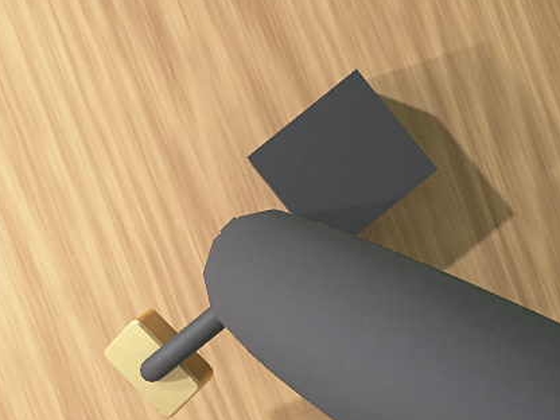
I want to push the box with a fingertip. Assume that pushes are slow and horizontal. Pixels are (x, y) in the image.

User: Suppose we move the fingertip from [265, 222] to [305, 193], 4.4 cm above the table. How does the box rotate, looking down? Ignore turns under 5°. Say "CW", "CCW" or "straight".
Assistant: straight
